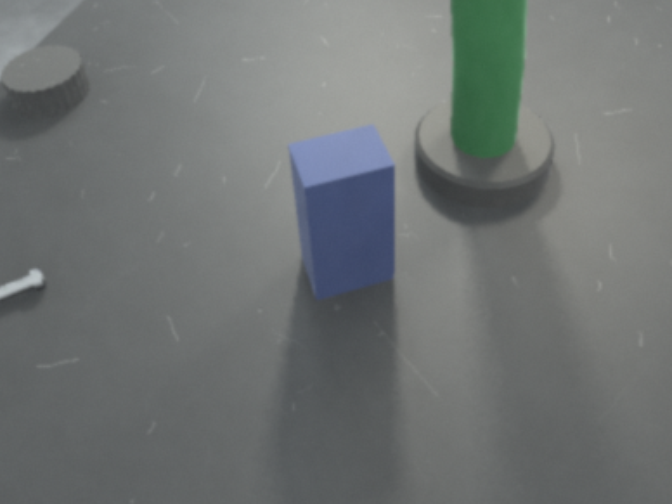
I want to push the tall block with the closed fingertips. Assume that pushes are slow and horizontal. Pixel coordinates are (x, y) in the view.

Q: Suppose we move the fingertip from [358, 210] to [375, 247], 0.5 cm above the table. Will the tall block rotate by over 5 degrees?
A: Yes
